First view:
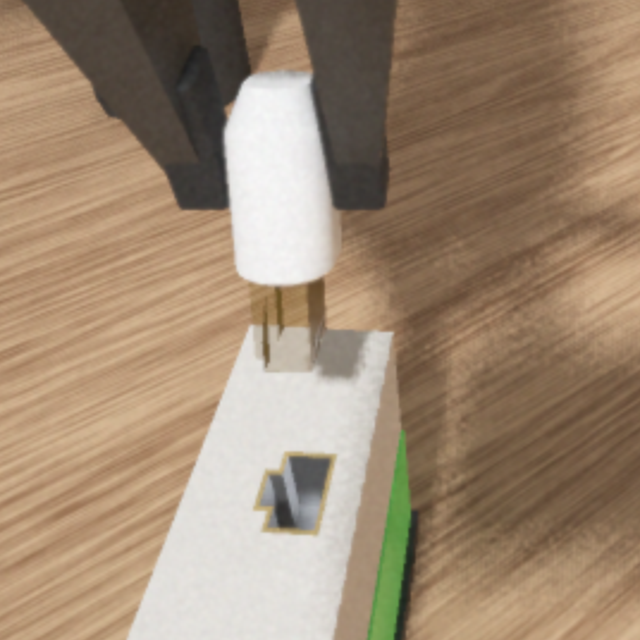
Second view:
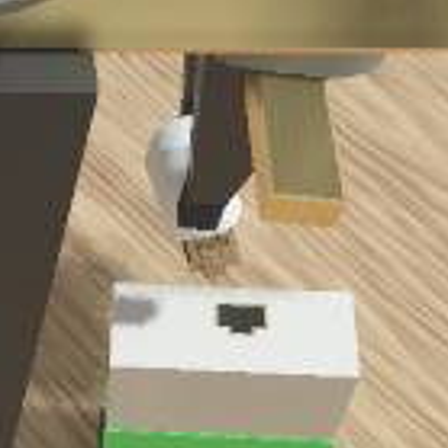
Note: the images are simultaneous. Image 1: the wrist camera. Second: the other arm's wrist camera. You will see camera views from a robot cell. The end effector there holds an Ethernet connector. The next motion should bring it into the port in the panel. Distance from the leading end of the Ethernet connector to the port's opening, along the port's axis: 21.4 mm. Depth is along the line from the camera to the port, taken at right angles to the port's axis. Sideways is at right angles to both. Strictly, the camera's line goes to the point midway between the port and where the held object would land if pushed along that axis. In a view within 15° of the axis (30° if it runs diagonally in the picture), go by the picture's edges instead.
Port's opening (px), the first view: (300, 491)
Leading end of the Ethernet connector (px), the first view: (297, 351)
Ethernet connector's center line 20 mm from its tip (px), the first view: (289, 226)
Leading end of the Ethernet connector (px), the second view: (214, 259)
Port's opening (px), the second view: (241, 315)
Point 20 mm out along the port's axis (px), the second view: (253, 264)
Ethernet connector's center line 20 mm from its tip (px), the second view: (198, 201)
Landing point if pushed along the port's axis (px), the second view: (204, 314)
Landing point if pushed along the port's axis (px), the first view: (314, 438)
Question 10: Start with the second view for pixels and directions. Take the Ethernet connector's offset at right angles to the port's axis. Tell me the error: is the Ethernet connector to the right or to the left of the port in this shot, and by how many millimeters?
To the left, 9.2 millimeters
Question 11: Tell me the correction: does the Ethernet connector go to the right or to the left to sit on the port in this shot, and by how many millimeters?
To the right, 9.2 millimeters
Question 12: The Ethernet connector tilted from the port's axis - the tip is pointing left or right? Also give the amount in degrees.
17.0° right
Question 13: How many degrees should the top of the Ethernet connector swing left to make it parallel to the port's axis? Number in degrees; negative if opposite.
-17.0
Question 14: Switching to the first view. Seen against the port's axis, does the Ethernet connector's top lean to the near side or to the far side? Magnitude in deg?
16.1° to the far side
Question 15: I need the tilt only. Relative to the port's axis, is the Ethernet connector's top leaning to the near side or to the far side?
Far side
